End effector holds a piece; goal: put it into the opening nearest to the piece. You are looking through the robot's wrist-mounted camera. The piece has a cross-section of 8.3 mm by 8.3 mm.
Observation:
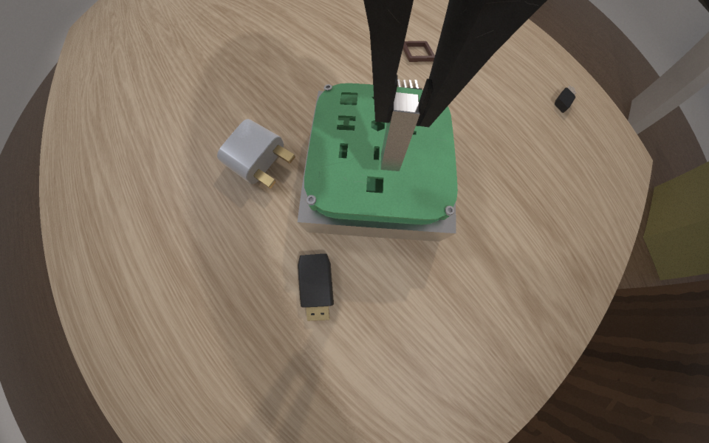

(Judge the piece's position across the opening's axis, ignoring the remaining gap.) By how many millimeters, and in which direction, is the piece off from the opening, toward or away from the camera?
4 mm away from the camera
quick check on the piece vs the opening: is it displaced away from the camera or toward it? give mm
away from the camera, 4 mm
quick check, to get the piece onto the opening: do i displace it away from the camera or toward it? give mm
toward the camera, 4 mm
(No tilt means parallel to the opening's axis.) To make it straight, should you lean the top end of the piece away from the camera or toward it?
toward
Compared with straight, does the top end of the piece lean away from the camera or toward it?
away
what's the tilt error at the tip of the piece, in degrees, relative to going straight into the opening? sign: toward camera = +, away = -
+2°
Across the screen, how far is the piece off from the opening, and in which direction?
4 mm to the right
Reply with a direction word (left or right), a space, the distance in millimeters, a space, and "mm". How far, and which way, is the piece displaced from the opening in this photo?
right 4 mm
